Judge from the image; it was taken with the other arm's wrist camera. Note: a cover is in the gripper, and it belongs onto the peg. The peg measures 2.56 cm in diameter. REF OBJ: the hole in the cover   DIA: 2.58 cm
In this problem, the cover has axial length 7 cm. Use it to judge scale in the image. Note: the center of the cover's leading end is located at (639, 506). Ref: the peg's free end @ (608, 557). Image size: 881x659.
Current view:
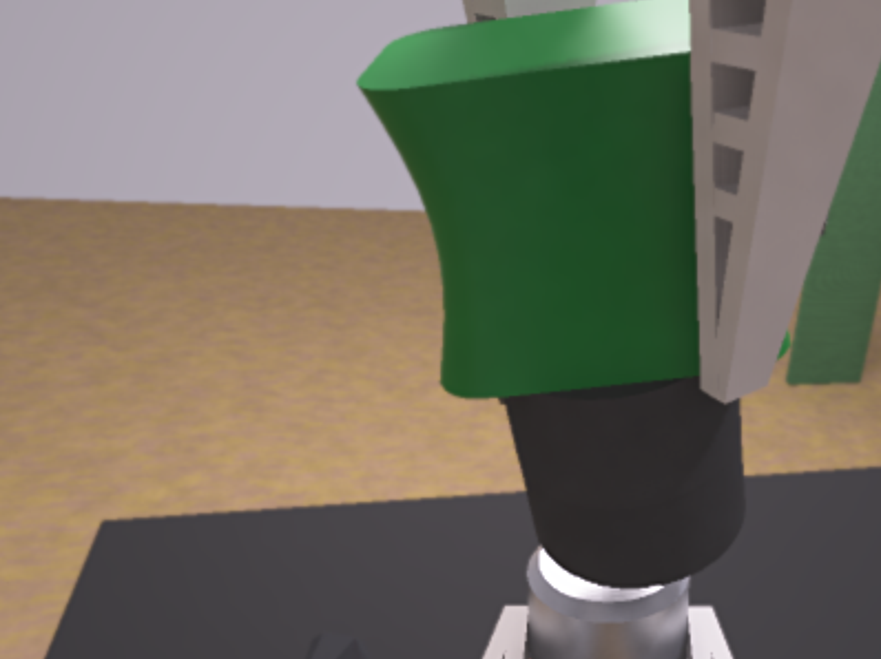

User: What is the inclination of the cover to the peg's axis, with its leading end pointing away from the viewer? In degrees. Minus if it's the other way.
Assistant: 12
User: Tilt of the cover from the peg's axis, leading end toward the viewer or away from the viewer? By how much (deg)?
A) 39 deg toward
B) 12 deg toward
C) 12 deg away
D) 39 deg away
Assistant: C
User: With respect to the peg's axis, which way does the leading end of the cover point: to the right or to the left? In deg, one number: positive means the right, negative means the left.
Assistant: 7
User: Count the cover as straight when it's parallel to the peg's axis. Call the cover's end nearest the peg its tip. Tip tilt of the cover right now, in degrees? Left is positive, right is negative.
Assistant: -7°
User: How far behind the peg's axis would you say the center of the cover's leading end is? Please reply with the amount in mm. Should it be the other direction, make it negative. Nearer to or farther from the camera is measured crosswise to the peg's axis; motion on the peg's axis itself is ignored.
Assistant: -2
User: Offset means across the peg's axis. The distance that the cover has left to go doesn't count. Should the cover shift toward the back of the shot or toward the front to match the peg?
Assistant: Toward the back
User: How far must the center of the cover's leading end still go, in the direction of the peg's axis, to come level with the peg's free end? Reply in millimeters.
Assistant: 11 mm
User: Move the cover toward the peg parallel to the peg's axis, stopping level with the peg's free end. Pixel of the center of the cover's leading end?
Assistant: (638, 566)
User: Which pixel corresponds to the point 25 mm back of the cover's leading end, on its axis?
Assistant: (619, 371)
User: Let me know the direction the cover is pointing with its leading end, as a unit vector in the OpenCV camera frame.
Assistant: [0.13, 0.85, 0.51]
